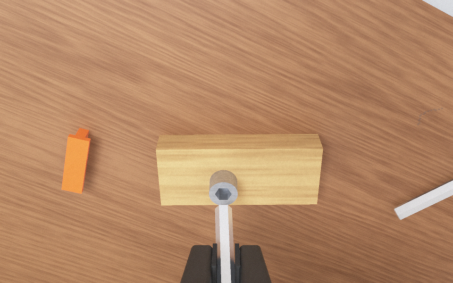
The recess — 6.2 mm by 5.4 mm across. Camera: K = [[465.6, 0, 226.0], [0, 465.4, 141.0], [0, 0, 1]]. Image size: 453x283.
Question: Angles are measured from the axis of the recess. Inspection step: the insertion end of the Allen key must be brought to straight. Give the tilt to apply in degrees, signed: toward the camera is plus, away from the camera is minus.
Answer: -23.7°
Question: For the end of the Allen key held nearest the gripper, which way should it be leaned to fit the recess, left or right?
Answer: left
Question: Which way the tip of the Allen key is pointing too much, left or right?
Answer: It points too much to the left.
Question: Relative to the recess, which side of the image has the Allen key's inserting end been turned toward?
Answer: Left
